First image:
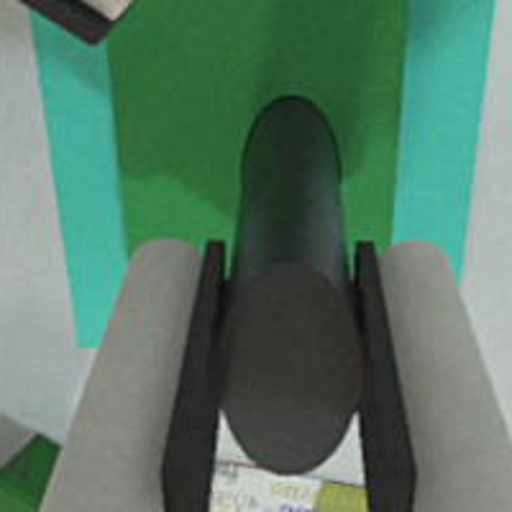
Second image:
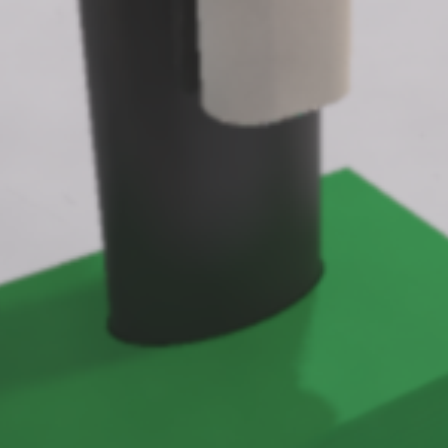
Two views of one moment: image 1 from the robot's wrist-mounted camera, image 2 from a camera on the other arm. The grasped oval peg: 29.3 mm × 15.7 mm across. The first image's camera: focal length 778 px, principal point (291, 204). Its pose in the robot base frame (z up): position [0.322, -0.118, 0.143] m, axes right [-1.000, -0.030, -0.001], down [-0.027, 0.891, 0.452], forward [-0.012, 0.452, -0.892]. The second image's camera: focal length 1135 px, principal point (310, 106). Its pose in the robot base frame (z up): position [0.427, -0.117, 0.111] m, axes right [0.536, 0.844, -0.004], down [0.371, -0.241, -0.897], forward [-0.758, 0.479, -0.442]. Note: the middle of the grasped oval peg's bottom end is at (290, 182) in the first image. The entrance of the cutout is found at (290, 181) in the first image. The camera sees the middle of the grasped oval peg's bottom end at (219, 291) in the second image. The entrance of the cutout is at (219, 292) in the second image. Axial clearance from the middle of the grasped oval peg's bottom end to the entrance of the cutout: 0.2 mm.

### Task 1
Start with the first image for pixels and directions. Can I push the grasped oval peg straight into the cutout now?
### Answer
Yes. It's lined up and straight, so push it straight in.

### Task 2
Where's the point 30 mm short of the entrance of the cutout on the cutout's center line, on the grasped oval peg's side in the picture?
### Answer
(290, 279)

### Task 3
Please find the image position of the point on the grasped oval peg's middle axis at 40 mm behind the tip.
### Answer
(289, 325)

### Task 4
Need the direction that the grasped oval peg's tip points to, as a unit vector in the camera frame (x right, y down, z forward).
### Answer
[0.00, -0.45, 0.89]

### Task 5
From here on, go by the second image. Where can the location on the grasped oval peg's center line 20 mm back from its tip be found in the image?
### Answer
(212, 152)

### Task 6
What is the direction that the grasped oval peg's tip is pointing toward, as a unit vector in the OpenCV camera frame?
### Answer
[0.00, 0.90, 0.44]

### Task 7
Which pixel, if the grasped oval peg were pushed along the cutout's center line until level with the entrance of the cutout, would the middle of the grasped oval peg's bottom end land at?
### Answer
(219, 292)

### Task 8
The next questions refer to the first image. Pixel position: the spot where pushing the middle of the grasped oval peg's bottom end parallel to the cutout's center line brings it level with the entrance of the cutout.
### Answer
(290, 181)
